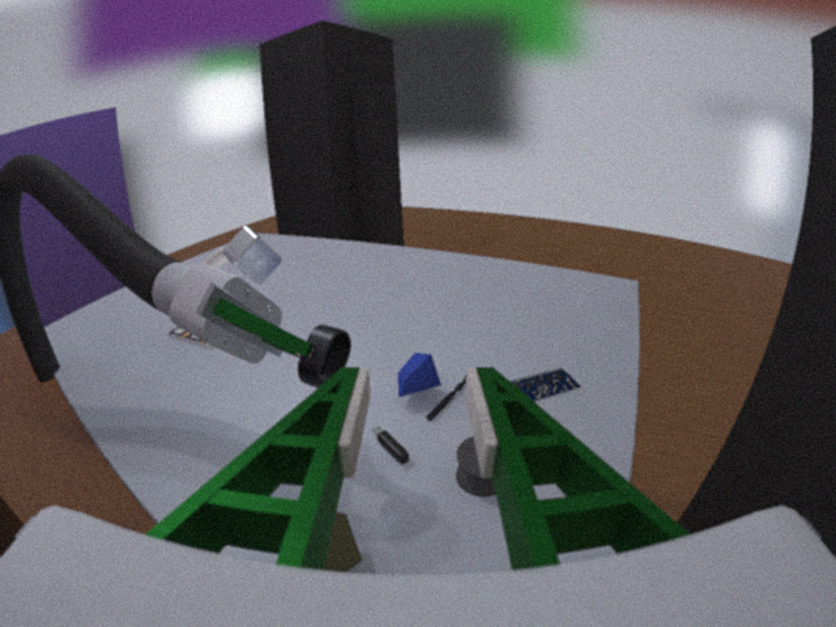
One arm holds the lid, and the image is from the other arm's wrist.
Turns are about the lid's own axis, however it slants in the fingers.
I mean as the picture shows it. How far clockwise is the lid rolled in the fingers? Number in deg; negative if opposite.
3.3

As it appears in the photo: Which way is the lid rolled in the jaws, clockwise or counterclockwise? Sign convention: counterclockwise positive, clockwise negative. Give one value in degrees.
-3.3
